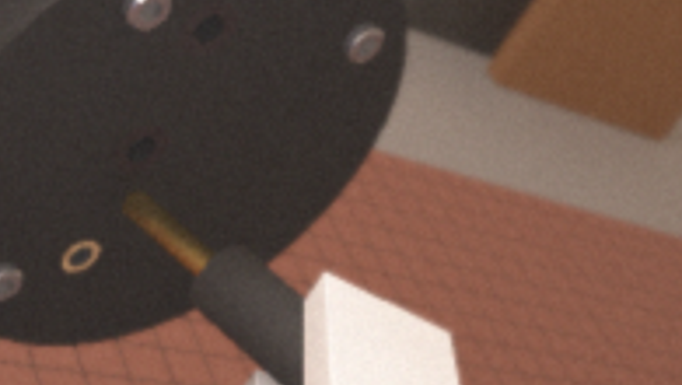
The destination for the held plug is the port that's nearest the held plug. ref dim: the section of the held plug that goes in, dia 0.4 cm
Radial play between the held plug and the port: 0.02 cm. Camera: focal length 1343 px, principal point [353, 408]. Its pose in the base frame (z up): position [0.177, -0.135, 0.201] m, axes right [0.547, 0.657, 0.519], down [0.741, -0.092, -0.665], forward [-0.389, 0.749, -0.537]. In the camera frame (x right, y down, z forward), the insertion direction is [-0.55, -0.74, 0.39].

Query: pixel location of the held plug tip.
[131, 200]
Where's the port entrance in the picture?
[141, 149]
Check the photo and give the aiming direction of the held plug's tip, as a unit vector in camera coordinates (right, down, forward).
[-0.70, -0.62, 0.36]
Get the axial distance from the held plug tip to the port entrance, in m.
0.003
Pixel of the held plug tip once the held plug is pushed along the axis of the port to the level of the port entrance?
[119, 183]
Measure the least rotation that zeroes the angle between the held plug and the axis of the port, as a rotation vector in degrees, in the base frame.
[0, 8, -8]
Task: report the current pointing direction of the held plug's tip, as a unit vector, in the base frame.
[-0.98, -0.14, -0.15]
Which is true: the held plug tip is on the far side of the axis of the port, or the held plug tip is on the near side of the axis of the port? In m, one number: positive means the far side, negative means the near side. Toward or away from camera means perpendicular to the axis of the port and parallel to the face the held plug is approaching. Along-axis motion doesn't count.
0.003
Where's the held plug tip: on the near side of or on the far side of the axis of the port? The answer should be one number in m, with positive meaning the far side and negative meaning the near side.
0.003
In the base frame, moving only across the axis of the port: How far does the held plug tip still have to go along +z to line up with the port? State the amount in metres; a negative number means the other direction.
0.006
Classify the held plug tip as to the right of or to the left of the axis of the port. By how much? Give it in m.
0.005 m left
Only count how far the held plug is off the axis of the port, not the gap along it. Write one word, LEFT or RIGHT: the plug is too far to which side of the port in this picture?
LEFT
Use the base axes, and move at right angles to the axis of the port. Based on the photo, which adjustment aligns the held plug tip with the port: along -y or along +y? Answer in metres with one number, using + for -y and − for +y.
0.000
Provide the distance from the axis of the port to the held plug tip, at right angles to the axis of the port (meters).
0.006
